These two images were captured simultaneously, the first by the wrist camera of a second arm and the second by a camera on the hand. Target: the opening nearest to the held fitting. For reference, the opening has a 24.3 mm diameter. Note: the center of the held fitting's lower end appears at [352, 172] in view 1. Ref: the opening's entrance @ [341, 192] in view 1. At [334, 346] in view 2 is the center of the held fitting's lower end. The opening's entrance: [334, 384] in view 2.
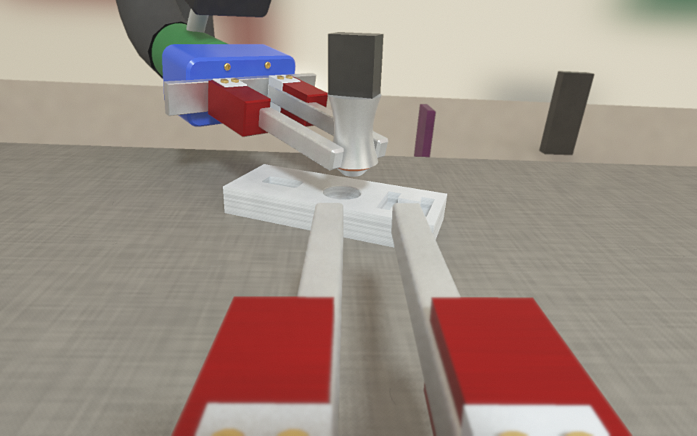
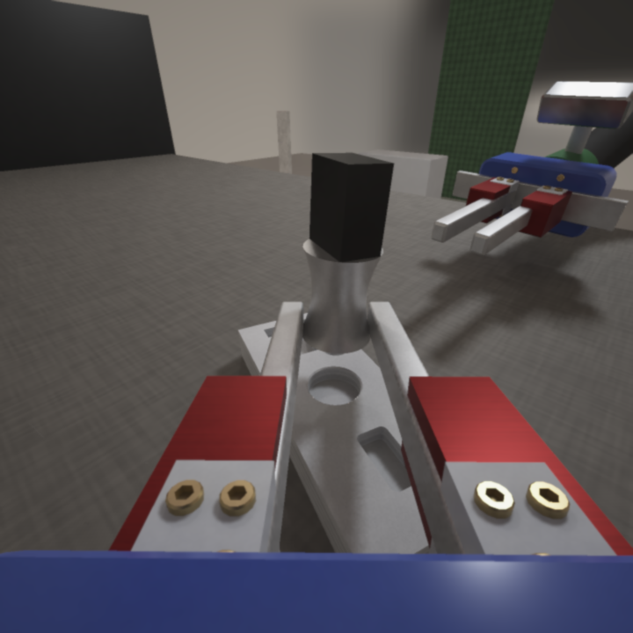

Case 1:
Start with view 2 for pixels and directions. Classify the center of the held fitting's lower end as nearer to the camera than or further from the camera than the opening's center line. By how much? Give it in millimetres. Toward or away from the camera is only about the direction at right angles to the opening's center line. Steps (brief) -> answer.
View 2: tip at [334, 346], opening at [334, 384]
View 1: tip at [352, 172], opening at [341, 192]
Let g be the gap along the axis, d the offset away from view 2's camera, and s the offset to the right in view 2
s ≈ -0.5 mm
In view 2 it looks 16.8 mm out along the axis: 0.74 g + 0.68 d = 16.8
In view 1 it looks 12.2 mm out along the axis: 0.93 g - 0.27 d - 0.24 s = 12.2
Solving: g = 15.3 mm, d = 8.0 mm
So: further, 8.0 mm

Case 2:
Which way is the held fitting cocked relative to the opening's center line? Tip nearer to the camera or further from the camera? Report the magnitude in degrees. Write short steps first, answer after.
If it were straight, the held fitting would be seen about 54° from end-on
It's seen about 54° from end-on
Its back end leans 54 - 54 = 0°
So: 0°

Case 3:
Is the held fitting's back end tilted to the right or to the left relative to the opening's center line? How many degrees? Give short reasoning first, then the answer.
Tip at [334, 346]
50 mm back along its center line: [343, 239]
If it were straight, that would be at [337, 239]
The difference has a component of 6.3 px to the right
At about 2.65 px/mm, that's 6.3 / 2.65 = 2.4 mm
Its back end leans asin(2.4 / 50) = 3° that way, so its tip points to the left
So: right, 3°
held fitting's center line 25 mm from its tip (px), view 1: [353, 132]
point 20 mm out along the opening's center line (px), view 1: [343, 161]
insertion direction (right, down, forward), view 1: [-0.05, 0.91, 0.42]
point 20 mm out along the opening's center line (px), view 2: [335, 349]
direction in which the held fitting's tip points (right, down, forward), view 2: [-0.04, 0.85, 0.52]
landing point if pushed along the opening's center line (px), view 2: [333, 372]
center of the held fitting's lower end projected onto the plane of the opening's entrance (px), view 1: [351, 195]

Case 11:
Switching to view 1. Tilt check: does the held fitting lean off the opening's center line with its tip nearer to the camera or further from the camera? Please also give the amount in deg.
further, 2°

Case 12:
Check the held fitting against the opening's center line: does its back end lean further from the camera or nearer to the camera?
nearer
